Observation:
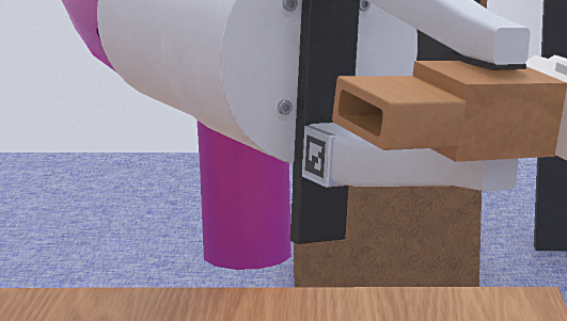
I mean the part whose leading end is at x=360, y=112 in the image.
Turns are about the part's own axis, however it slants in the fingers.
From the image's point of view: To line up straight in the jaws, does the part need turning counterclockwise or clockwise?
counterclockwise
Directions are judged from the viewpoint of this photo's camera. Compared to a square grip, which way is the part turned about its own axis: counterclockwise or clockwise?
clockwise
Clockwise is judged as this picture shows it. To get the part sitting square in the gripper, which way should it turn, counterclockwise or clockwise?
counterclockwise
